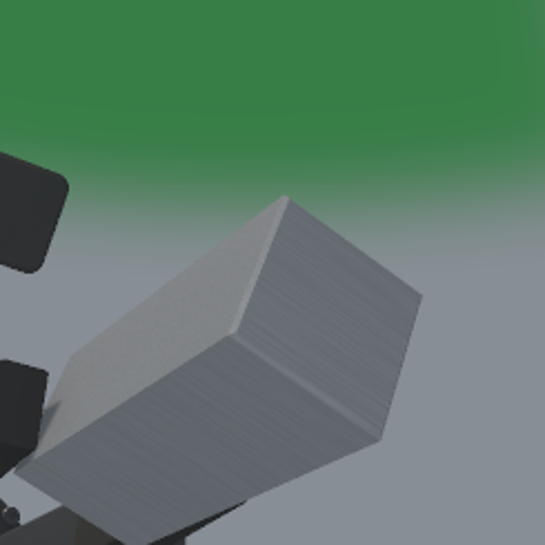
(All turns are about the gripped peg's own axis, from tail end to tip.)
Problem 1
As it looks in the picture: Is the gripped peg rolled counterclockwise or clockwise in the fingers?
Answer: Clockwise
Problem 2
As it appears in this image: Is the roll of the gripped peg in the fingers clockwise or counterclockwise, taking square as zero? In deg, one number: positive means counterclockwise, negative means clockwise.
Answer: -17
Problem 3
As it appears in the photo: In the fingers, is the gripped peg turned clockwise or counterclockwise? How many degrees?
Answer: Clockwise, 17°
